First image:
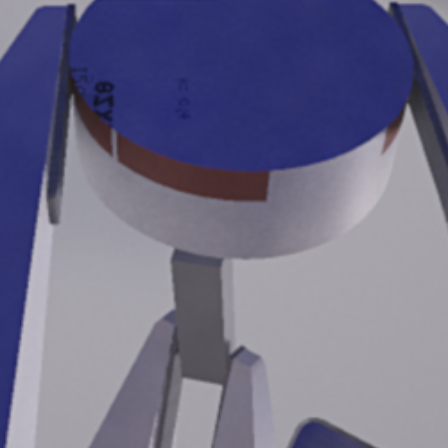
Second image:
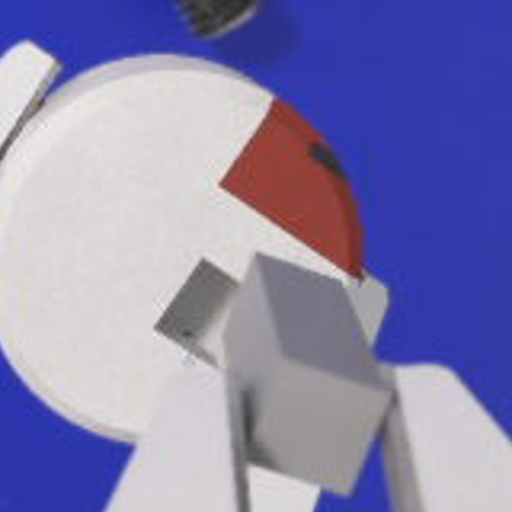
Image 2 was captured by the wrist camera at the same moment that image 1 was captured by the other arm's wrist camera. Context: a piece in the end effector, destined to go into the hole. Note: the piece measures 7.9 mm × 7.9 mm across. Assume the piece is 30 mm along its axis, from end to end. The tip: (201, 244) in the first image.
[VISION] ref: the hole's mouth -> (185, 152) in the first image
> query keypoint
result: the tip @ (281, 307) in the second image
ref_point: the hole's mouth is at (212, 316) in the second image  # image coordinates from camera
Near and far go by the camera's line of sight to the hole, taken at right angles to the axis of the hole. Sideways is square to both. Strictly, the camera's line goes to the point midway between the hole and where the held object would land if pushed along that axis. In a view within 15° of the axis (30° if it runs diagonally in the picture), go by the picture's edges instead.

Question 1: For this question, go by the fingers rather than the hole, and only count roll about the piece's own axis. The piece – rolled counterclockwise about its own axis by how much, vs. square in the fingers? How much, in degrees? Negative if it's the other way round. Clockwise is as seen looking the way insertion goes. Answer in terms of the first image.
-21
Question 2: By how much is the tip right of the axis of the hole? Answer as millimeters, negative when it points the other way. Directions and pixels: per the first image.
3
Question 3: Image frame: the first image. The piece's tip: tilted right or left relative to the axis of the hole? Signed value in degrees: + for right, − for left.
-5
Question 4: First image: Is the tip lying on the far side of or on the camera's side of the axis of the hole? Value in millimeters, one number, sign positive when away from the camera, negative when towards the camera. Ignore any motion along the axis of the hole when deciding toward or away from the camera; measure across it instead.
8
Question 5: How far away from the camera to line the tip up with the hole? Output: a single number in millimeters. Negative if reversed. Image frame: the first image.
-8
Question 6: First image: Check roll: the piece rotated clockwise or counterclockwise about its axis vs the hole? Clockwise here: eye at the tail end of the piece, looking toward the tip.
counterclockwise
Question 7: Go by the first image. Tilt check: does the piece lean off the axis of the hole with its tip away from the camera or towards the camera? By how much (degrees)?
4 degrees away
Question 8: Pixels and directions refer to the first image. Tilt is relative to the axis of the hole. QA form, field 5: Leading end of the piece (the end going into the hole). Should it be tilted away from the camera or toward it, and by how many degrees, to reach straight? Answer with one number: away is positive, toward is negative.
-4°
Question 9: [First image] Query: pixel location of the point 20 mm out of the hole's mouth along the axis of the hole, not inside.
(182, 251)
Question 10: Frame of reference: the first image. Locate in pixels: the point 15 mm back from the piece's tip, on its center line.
(205, 307)
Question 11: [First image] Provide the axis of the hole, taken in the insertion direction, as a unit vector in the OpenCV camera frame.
[-0.01, -0.77, -0.63]
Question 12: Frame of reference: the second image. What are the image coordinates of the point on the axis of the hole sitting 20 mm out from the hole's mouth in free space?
(243, 372)
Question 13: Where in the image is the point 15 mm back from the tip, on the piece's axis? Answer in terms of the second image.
(296, 361)
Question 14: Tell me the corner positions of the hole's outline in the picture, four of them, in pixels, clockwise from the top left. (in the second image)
(202, 257), (272, 303), (222, 373), (152, 328)
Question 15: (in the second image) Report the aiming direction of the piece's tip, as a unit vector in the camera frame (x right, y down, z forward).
[0.01, -0.38, 0.93]
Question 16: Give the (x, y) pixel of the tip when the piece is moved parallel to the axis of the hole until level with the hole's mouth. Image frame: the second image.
(230, 236)
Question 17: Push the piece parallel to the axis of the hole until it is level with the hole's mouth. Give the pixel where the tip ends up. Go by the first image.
(208, 110)
